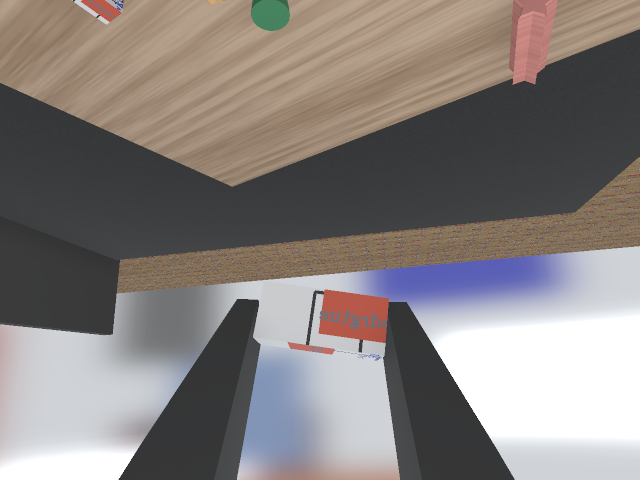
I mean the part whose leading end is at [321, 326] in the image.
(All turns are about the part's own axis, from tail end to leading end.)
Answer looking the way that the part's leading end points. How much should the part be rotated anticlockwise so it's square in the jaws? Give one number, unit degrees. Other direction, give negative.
7
